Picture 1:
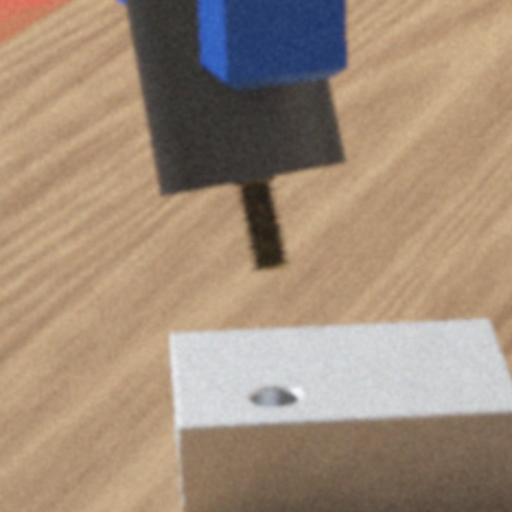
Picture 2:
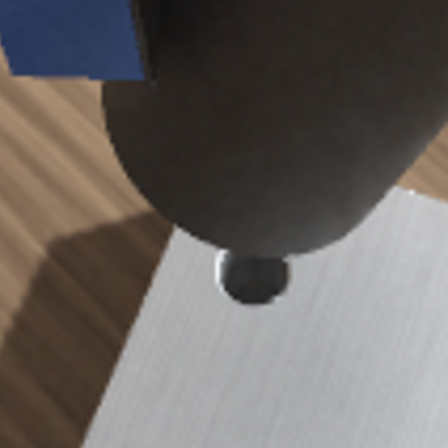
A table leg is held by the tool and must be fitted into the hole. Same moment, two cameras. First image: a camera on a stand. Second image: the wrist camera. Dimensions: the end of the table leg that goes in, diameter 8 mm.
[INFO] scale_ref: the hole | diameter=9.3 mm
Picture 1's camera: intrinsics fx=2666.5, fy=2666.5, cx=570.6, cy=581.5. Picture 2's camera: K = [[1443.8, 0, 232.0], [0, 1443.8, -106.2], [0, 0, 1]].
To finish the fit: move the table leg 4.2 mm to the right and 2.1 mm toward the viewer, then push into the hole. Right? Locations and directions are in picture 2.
Not yet. Tilt the table leg's top 20° to the left, pivoting on its tip. Then make that move, and slide it straight in.
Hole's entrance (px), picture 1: (274,396)
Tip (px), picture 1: (271,269)
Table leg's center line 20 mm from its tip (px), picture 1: (249,158)
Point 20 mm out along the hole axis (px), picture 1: (271,295)
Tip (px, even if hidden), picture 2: (208,173)
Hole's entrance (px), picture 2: (253,269)
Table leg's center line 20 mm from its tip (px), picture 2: (262,94)
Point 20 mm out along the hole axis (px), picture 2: (248,208)
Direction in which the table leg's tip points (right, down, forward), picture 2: [-0.30, 0.57, 0.76]
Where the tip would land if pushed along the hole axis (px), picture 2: (220,258)
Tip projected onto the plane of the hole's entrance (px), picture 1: (276,406)
